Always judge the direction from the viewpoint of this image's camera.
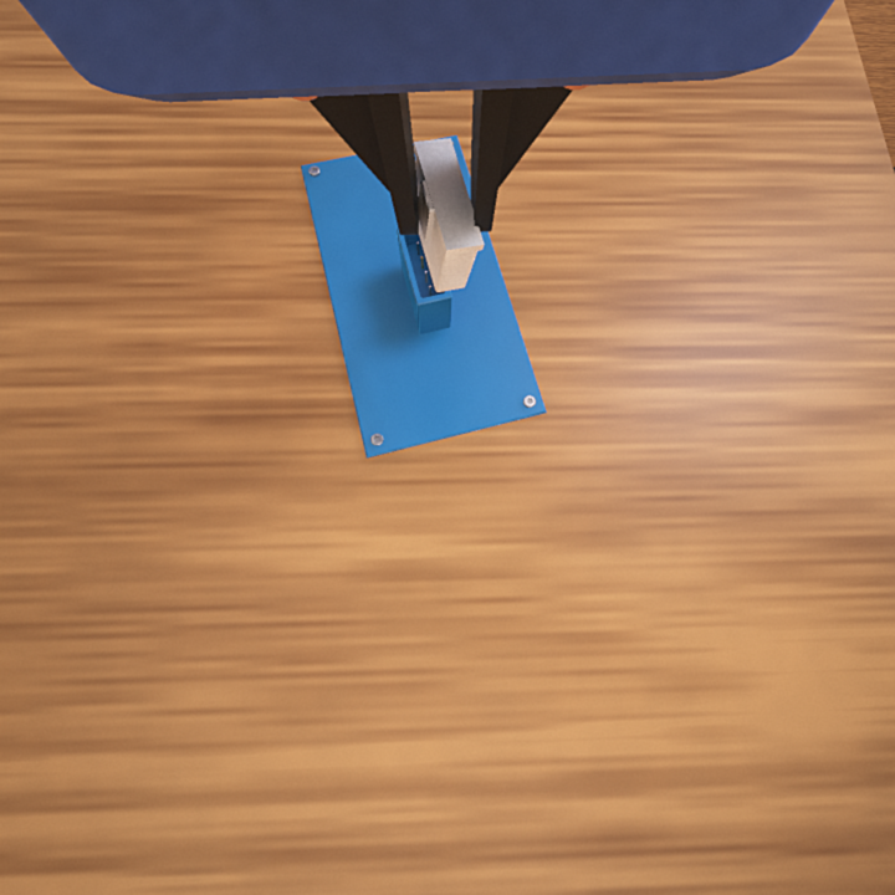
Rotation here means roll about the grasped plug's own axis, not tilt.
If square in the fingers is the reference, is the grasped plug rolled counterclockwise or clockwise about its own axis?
Counterclockwise
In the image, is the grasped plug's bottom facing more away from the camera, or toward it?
Away
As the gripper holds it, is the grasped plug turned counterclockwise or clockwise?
Counterclockwise
